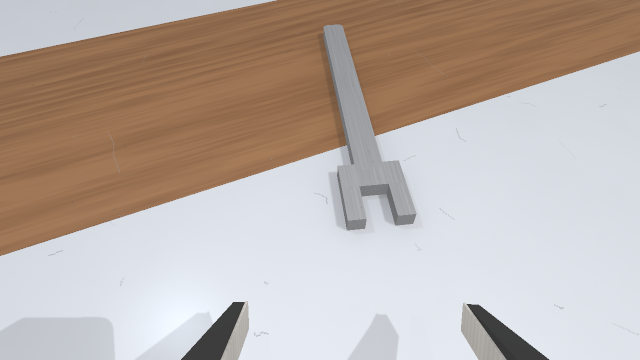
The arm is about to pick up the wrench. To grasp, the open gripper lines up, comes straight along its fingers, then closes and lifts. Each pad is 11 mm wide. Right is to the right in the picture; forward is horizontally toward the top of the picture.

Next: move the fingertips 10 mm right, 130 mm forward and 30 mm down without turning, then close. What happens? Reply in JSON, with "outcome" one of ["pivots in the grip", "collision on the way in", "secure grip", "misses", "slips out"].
{"outcome": "secure grip"}

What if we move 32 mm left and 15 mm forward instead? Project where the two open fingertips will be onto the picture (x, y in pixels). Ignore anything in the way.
(166, 275) and (363, 276)
